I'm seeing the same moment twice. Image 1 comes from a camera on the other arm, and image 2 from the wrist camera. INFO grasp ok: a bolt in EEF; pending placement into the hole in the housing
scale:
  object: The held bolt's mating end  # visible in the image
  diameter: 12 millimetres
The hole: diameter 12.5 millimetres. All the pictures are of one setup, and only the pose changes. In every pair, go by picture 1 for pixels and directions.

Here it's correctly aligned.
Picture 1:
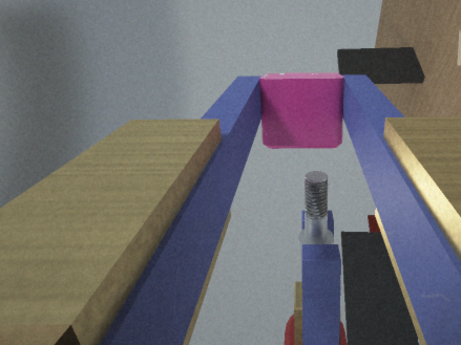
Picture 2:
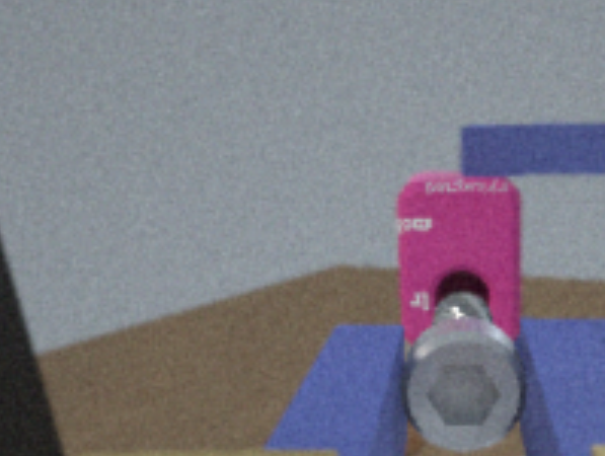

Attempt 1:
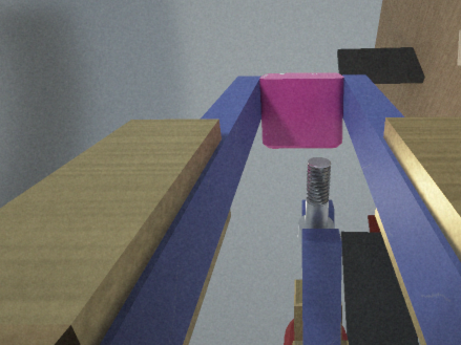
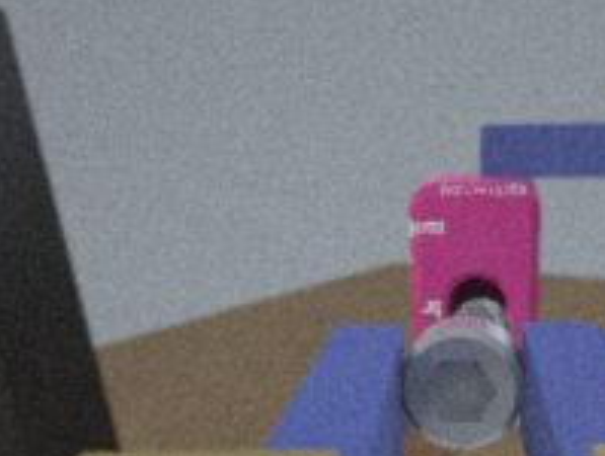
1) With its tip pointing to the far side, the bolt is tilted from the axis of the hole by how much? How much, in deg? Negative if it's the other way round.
-1

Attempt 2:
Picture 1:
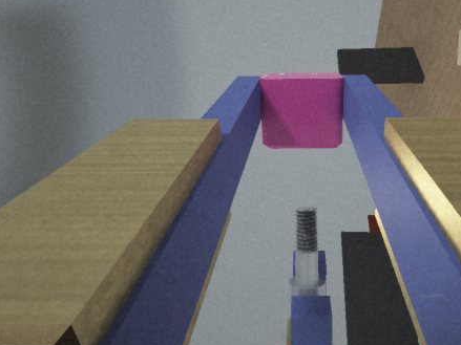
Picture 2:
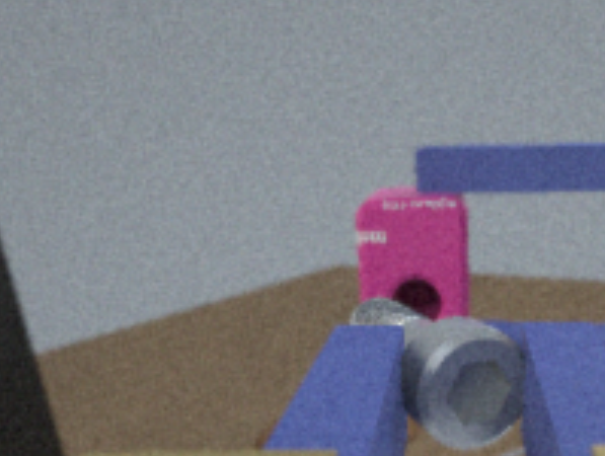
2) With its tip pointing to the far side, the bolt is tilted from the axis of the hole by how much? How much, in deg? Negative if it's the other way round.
+25

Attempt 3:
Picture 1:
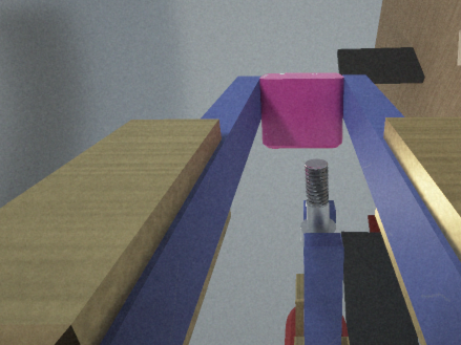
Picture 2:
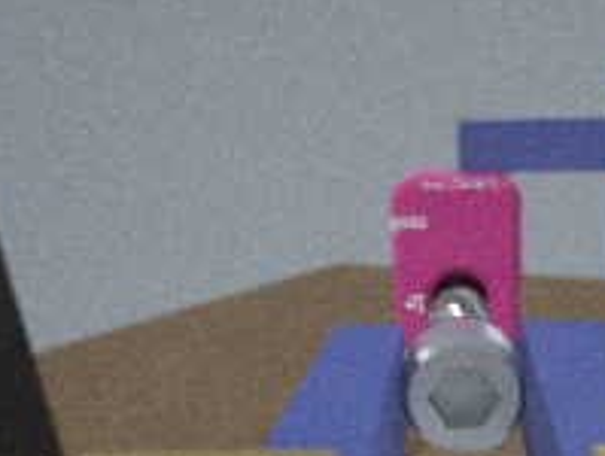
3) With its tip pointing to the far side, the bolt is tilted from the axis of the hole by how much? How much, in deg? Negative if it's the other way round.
+1
